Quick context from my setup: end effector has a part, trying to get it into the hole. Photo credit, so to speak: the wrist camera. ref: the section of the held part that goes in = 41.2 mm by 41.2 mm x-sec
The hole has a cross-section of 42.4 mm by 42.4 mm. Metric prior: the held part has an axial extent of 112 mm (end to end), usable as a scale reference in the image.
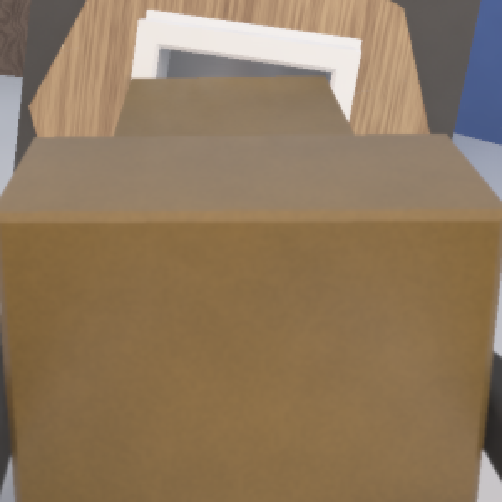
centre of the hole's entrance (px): (232, 146)
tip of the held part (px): (227, 169)
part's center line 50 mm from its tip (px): (232, 252)
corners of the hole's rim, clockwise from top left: (159, 47), (332, 72), (303, 242), (136, 216)
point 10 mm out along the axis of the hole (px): (230, 151)
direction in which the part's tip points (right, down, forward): [0.04, -0.36, 0.93]
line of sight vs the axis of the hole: 8°
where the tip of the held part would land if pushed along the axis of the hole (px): (233, 152)
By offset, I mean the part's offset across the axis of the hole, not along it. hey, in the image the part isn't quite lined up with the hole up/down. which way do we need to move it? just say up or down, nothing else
up
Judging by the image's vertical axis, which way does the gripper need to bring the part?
Up
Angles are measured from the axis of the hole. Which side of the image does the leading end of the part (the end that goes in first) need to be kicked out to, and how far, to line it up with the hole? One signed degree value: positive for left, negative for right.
-4°
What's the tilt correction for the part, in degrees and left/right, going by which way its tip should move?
4° right
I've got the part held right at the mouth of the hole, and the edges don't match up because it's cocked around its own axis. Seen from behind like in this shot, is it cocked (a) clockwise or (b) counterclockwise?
b
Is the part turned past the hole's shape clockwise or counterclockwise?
counterclockwise
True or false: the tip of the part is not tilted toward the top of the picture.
False
